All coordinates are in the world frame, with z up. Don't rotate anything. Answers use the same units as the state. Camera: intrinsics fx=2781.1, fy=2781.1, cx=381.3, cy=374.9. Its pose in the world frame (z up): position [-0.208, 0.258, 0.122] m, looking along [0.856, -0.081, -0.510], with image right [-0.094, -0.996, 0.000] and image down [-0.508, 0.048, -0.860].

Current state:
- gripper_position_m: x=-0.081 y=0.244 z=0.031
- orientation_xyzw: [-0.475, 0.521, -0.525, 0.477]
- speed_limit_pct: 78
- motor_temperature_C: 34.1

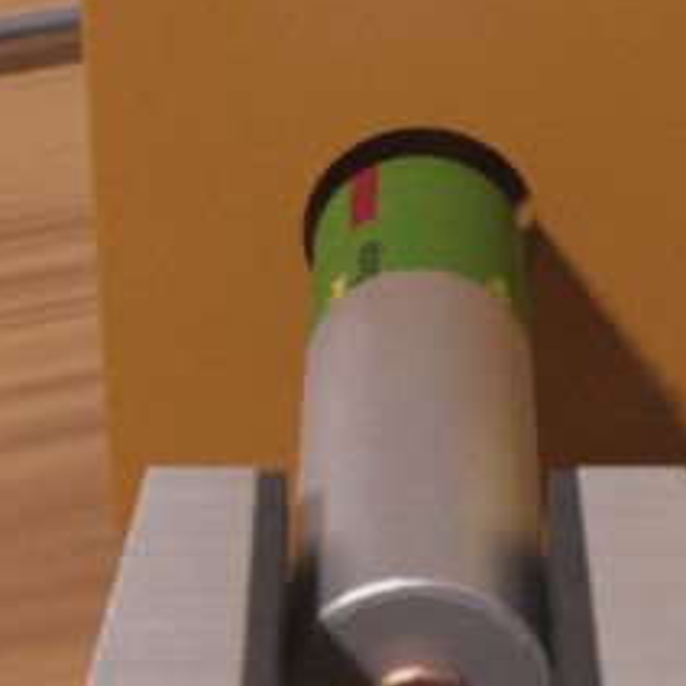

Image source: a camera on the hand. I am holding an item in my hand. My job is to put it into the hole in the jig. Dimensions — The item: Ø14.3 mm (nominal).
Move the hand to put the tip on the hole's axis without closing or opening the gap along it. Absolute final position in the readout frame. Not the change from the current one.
x=-0.081 y=0.244 z=0.031

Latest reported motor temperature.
34.1 C
